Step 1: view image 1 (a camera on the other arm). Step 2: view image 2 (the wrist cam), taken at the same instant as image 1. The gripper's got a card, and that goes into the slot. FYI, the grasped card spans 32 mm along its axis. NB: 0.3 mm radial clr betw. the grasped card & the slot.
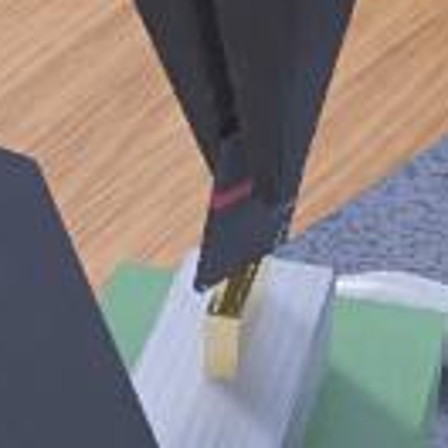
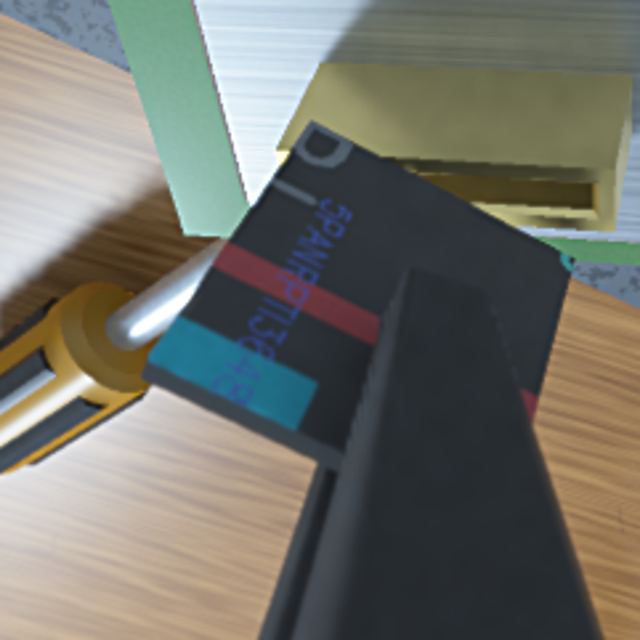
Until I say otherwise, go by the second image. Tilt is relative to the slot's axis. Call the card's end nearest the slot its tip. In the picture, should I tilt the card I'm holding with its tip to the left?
Yes
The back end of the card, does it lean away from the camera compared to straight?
No
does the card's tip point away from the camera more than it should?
yes
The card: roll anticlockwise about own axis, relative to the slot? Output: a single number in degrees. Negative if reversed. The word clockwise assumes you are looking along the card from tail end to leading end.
-28
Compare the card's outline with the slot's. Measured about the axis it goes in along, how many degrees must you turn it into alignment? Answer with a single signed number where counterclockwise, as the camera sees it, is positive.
+28 degrees
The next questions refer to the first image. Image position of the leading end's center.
(240, 267)
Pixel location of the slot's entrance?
(239, 271)
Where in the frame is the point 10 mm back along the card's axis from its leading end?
(249, 222)
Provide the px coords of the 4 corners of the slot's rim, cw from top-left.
(248, 233), (262, 235), (231, 312), (216, 309)
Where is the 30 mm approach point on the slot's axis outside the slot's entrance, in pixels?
(246, 129)
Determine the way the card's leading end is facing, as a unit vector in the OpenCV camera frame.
[-0.08, 0.70, 0.71]
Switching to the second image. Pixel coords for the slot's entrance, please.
(445, 191)
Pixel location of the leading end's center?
(441, 199)
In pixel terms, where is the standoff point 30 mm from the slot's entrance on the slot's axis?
(351, 467)
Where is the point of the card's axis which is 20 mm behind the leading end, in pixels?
(377, 342)
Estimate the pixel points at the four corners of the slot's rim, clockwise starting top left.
(299, 169), (593, 186), (593, 214), (305, 196)
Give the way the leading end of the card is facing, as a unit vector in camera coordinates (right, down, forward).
[0.17, -0.64, 0.75]
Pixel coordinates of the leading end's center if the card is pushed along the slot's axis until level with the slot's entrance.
(444, 191)
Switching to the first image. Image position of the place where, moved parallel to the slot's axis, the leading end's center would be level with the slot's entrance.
(240, 271)
